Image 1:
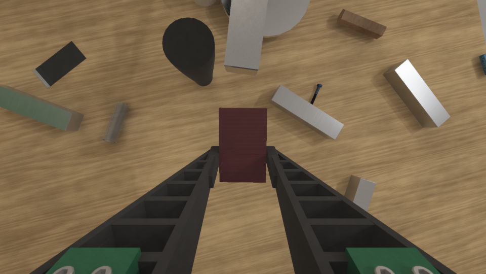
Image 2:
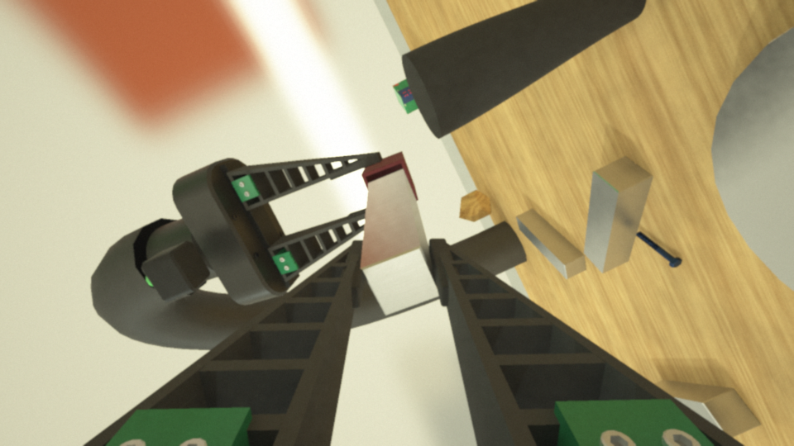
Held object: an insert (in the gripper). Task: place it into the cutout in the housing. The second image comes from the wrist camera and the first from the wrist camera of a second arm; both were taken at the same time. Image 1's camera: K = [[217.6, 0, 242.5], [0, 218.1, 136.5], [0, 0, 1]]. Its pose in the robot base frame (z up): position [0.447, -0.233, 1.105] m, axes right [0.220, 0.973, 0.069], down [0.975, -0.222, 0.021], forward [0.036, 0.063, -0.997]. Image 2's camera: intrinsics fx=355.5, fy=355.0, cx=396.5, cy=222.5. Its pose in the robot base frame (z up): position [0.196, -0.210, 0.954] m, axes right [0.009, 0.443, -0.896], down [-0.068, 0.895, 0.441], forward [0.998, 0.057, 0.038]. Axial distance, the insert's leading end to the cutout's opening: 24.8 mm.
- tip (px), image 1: [241, 71]
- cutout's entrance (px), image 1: [243, 108]
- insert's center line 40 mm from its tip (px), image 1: [248, 9]
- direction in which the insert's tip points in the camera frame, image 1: [-0.13, 0.98, 0.12]
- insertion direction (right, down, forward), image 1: [0.00, 0.99, 0.12]
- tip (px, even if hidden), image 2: [392, 192]
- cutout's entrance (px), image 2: [390, 187]
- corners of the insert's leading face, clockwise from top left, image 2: [369, 183], [402, 169], [415, 200], [383, 213]
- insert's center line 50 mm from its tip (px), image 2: [396, 227]
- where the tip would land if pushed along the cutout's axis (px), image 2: [393, 183]
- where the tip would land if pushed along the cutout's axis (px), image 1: [241, 108]
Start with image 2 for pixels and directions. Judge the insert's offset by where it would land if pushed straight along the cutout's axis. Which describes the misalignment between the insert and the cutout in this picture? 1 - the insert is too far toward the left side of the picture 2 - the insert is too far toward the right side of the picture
2
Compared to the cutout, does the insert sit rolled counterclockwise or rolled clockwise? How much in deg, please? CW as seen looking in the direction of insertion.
counterclockwise, 2 degrees
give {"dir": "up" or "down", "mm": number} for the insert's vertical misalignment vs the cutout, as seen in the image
{"dir": "up", "mm": 2.5}
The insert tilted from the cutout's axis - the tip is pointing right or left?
left
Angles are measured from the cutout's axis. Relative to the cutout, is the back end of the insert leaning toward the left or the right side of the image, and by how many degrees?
Toward the right side, 2 degrees
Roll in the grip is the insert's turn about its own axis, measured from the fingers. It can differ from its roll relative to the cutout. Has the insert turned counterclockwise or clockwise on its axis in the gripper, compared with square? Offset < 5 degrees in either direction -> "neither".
counterclockwise
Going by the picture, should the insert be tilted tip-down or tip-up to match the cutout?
tip-down
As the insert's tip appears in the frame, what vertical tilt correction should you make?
Tip tilted down
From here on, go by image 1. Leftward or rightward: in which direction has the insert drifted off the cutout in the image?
Leftward
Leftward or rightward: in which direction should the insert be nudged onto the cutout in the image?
Rightward
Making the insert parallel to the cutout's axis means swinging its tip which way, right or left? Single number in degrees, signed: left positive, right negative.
-7
